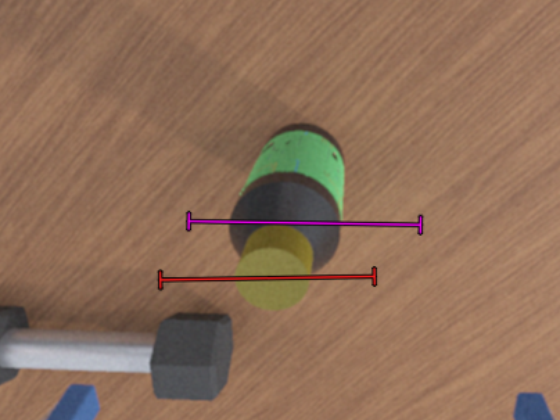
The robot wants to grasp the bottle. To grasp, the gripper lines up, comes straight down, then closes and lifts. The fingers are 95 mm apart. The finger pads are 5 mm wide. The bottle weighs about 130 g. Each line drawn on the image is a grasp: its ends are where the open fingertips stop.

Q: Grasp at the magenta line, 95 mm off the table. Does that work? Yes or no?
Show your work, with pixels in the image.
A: Open fingertips: (188, 221) and (420, 224)
Way in: clear.
The fingers overlap it by 22 mm from their tips.
They meet a corner or a slope.
That's too steep for friction to hold.
Answer: No
